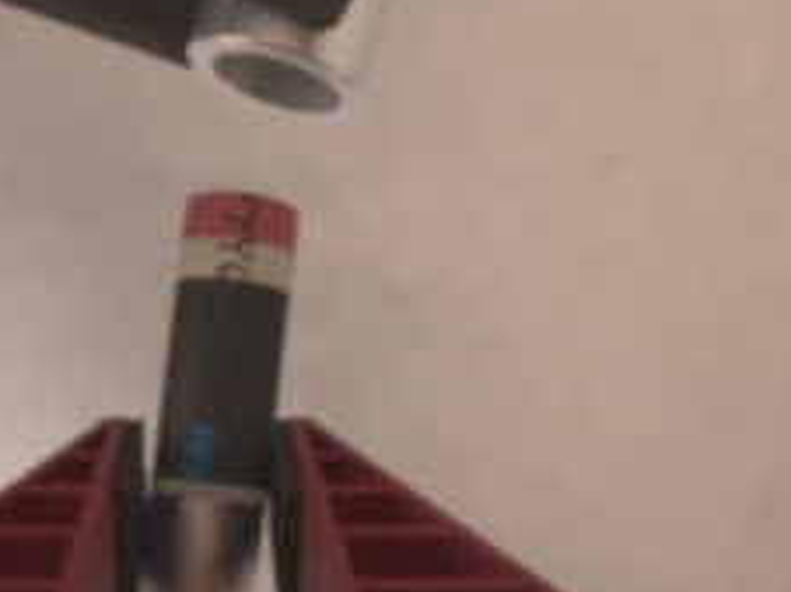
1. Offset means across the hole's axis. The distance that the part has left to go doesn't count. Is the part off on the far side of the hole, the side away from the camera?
Yes
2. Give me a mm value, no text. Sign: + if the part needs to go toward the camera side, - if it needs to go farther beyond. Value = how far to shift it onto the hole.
15.9
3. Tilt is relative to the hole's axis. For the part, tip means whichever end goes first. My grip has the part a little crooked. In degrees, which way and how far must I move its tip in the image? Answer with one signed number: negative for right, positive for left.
-11°
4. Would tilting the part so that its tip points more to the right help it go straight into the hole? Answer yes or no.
yes
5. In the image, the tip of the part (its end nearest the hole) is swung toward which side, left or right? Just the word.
left
